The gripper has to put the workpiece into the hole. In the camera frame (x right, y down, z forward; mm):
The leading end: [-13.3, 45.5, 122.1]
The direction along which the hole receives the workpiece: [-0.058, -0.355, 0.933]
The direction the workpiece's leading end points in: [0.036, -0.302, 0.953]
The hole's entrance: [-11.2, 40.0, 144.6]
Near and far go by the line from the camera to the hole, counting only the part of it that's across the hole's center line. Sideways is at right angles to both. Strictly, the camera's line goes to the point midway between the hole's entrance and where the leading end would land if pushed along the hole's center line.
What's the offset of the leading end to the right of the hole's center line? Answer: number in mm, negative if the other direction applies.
-3.7

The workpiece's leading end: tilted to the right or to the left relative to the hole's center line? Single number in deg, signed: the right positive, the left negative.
6

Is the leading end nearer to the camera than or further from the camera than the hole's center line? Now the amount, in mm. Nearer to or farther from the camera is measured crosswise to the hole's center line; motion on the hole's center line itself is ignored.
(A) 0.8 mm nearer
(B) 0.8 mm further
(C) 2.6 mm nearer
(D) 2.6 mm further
C

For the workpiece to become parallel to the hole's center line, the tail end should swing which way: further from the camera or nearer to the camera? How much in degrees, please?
further, 3°
